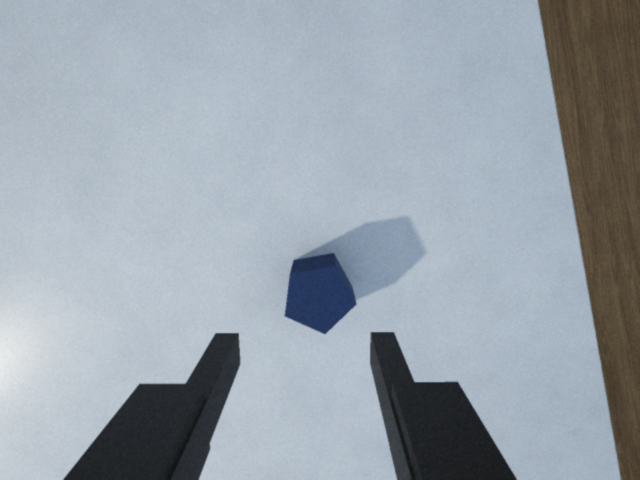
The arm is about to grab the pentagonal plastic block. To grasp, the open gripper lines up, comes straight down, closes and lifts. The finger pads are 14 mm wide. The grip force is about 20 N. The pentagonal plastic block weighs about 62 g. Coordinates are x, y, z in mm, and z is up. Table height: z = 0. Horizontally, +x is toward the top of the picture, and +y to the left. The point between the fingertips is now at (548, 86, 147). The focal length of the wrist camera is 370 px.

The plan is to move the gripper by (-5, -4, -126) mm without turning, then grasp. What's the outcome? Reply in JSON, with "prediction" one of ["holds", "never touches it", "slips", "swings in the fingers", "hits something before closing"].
{"prediction": "holds"}

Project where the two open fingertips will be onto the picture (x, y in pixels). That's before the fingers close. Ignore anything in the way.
(281, 268) and (353, 268)
